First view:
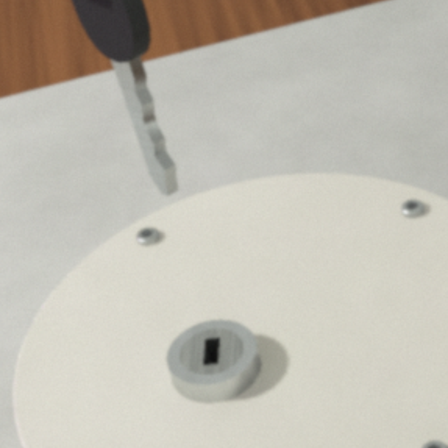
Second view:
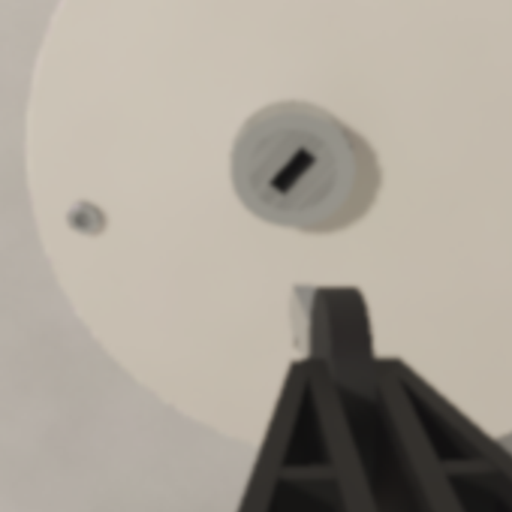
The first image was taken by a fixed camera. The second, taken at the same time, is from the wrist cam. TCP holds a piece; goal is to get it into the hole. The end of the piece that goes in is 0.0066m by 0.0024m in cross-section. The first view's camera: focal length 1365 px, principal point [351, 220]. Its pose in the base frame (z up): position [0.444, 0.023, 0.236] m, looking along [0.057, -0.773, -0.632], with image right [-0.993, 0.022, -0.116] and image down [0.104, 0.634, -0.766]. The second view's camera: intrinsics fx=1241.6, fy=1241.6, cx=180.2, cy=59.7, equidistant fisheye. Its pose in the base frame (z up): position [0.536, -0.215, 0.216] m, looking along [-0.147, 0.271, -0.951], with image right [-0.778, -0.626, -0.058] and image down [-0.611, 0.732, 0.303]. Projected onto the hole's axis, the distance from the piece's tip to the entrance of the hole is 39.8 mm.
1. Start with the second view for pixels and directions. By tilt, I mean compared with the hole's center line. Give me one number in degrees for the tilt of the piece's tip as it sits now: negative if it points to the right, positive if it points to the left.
+5°
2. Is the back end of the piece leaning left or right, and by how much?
Right, 5°
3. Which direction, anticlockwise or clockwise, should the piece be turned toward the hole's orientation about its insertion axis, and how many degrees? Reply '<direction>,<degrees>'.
clockwise,39
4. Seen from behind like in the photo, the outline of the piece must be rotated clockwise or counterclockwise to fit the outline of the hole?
clockwise
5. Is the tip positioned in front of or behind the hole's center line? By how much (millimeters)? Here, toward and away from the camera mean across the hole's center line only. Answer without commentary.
0.1 mm behind
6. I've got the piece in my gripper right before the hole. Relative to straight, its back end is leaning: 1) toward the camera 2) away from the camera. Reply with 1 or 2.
1
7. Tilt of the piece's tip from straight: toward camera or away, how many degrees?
Away, 15°
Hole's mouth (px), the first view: [211, 351]
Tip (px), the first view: [170, 192]
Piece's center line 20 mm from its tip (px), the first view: [135, 87]
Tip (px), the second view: [300, 307]
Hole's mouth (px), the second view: [292, 171]
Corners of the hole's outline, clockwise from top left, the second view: [301, 146], [317, 159], [284, 195], [267, 182]
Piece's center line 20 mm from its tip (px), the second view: [319, 355]
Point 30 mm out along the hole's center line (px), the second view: [299, 267]
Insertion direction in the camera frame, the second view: [0.06, -0.30, 0.95]
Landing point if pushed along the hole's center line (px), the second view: [291, 171]
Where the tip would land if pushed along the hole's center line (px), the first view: [211, 352]
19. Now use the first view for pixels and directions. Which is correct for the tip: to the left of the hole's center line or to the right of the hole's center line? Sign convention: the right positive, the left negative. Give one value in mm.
-0.1
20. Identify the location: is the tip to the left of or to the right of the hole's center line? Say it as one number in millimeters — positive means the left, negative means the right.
+0.1
